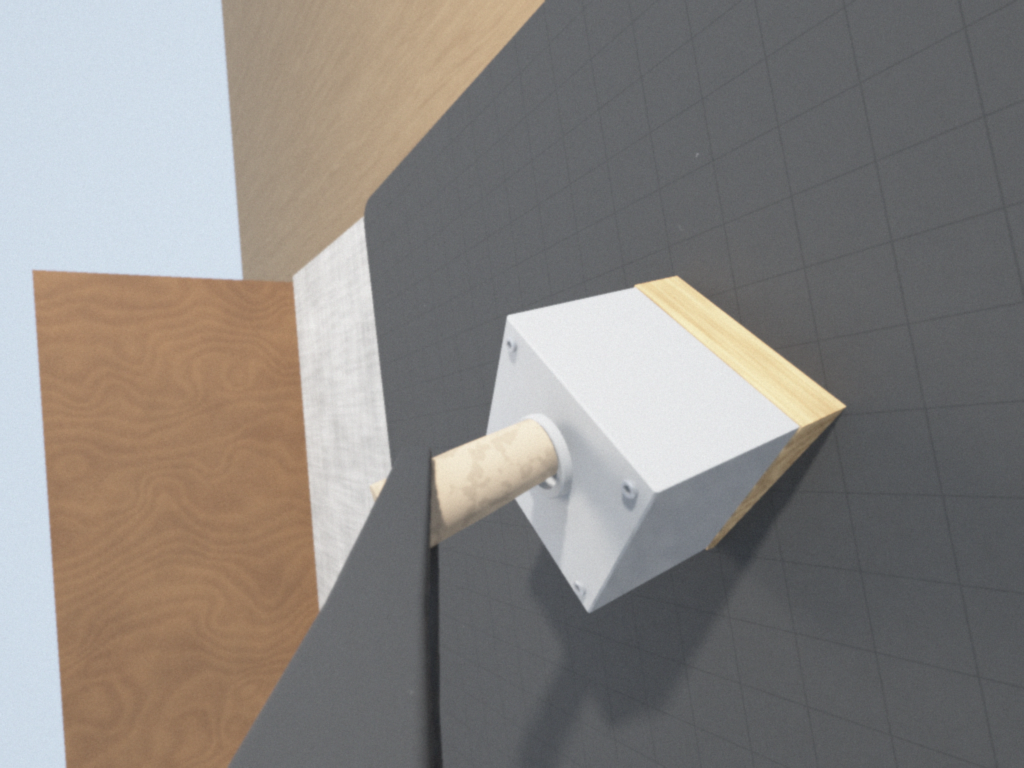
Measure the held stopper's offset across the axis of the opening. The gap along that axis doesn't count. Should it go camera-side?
No.

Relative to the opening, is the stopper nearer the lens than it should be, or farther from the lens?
Nearer

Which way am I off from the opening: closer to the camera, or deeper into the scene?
Closer to the camera.

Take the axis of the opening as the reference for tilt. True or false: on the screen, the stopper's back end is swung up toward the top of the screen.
False

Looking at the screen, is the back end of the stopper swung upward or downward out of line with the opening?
downward

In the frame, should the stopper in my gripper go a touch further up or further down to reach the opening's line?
down

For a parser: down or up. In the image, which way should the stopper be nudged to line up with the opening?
down

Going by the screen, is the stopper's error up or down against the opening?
The error is up on the screen.

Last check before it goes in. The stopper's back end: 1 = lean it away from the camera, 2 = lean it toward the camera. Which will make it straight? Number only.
2

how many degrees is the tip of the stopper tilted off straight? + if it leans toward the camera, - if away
+6°

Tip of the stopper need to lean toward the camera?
No
